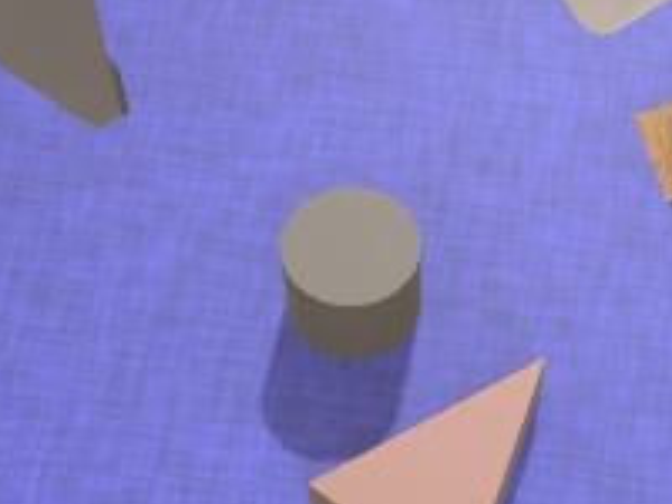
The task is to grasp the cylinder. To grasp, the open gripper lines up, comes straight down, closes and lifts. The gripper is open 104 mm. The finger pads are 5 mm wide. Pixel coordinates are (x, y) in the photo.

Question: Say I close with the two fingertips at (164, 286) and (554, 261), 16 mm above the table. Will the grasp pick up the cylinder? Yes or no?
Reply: Yes
